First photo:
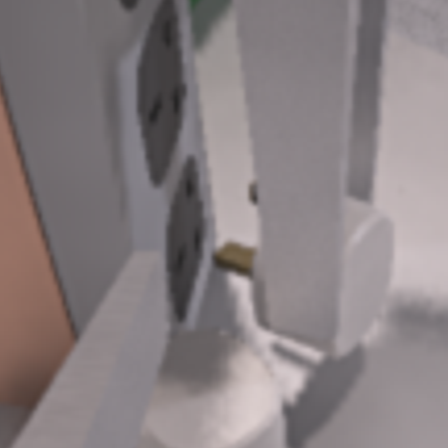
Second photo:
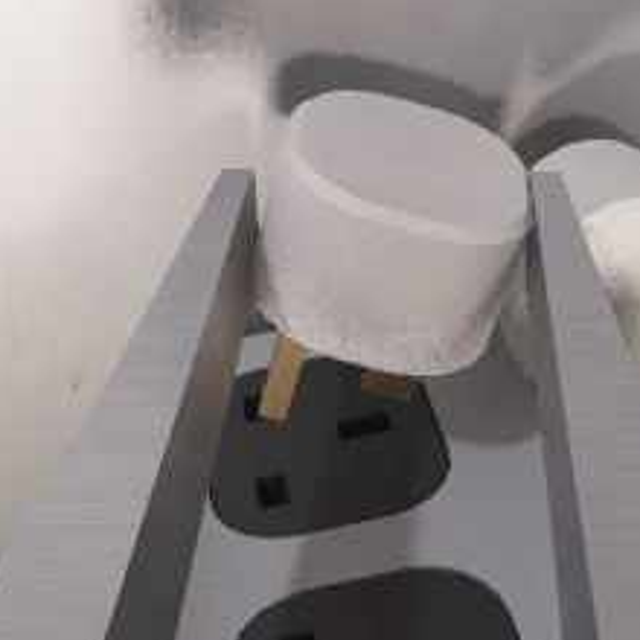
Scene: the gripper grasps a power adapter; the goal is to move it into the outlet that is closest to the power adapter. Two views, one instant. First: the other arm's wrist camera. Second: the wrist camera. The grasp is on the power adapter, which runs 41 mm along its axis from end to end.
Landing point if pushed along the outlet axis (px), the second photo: [350, 455]
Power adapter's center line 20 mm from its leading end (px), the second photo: [374, 275]
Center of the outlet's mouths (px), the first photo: [186, 239]
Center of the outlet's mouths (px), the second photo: [321, 434]
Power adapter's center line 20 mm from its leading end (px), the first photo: [296, 261]
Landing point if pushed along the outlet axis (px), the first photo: [180, 233]
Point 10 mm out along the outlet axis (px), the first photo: [220, 243]

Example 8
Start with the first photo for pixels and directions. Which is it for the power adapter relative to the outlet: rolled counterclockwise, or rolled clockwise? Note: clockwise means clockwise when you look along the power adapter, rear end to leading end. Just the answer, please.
Clockwise
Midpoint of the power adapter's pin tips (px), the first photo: [234, 239]
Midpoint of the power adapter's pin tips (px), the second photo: [339, 378]
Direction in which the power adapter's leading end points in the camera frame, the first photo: [-0.87, -0.30, 0.38]

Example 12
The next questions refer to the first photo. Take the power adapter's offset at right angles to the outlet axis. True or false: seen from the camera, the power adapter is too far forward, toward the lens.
True

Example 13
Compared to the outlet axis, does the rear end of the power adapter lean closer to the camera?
Yes

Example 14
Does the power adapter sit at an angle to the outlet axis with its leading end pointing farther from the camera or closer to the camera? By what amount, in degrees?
17° farther
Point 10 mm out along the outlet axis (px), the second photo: [313, 386]

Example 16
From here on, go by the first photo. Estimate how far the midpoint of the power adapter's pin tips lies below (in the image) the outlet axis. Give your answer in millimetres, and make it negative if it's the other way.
-1

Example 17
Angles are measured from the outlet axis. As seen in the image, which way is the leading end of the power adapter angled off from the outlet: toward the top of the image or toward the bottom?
top

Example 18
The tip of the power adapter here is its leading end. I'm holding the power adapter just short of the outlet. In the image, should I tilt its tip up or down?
Down

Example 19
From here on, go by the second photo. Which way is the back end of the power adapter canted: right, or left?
It's canted right.
